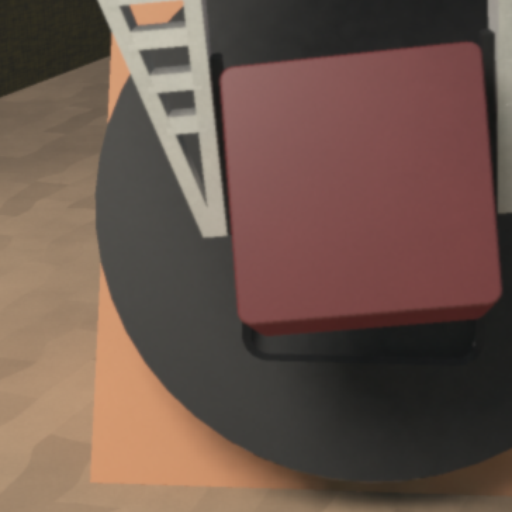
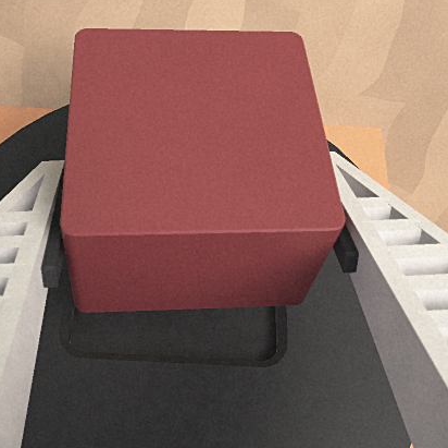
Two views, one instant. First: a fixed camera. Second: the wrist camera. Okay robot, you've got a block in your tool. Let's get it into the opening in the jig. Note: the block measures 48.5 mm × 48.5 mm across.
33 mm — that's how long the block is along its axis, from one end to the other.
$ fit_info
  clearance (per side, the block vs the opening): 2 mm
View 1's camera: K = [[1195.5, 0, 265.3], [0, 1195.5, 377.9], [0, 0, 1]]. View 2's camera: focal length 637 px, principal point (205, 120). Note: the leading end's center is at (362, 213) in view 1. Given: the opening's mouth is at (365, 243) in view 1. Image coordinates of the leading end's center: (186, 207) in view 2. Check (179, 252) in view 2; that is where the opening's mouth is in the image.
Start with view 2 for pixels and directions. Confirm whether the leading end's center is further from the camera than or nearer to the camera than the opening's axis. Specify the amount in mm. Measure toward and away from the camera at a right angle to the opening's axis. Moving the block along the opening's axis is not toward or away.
nearer, 0.3 mm

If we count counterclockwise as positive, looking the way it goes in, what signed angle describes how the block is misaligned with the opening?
6°

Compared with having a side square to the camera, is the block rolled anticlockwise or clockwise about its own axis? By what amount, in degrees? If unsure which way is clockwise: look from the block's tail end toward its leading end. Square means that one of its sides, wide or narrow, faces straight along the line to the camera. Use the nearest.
anticlockwise, 10 deg

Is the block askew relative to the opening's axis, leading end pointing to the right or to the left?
left

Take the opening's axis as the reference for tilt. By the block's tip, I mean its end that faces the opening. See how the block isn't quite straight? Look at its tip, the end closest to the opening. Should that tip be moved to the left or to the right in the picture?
Right

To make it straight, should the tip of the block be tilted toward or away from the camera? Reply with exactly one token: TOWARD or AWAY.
AWAY

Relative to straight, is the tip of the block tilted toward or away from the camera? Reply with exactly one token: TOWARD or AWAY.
TOWARD

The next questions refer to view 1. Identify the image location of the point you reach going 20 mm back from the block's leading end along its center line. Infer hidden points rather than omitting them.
(360, 196)

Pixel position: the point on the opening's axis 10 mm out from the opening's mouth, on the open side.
(366, 233)

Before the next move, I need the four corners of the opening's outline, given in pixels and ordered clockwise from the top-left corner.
(257, 133), (479, 136), (476, 357), (249, 351)

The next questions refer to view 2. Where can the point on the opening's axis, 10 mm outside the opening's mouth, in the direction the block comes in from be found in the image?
(179, 236)

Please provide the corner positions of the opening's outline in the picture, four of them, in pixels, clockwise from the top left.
(93, 161), (275, 171), (280, 359), (64, 348)

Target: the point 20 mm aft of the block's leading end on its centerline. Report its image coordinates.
(193, 157)

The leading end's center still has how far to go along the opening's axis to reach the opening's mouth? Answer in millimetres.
27.4 mm

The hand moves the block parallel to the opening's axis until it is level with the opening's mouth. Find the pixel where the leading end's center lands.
(183, 253)

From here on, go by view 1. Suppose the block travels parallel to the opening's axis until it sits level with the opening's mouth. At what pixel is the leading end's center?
(359, 242)
